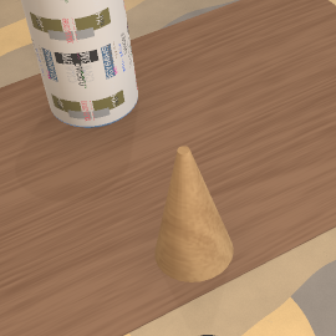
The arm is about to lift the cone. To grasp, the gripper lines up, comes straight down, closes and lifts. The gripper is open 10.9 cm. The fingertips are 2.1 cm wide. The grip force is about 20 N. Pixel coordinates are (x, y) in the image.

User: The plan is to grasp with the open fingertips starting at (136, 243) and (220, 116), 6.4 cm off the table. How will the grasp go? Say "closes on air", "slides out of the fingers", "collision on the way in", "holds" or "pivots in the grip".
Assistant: holds
